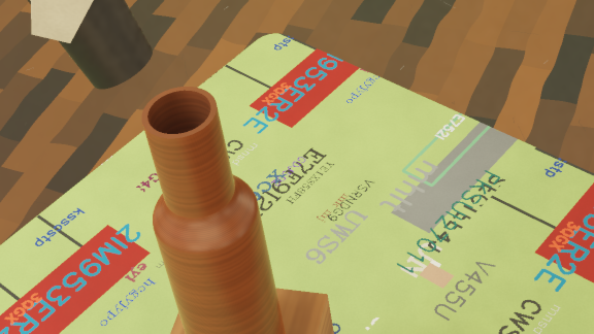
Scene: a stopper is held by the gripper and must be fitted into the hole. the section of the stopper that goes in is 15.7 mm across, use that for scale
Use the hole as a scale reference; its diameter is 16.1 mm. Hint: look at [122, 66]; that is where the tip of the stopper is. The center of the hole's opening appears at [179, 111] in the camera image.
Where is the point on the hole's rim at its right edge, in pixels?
[210, 103]

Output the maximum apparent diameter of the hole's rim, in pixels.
64

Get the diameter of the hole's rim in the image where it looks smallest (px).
42

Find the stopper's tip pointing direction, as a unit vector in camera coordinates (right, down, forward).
[0.45, 0.77, 0.45]

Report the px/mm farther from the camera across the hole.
2.6

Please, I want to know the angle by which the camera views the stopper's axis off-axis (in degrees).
67

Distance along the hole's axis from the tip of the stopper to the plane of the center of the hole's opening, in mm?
42.0 mm

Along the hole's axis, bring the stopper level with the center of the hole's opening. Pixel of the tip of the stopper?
[163, 206]

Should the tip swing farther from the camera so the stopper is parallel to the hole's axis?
Yes

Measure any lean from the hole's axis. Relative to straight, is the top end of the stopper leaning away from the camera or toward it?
It leans 13 degrees away from the camera.

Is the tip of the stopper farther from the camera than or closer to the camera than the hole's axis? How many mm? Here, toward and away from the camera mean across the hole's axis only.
30.3 mm closer

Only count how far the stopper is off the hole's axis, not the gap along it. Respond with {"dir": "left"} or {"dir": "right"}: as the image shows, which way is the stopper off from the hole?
{"dir": "left"}

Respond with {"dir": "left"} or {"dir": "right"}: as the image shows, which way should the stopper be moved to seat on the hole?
{"dir": "right"}

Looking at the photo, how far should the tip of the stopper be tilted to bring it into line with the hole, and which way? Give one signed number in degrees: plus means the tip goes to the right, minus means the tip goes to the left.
-16°

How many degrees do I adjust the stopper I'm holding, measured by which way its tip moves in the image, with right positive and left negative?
-16°
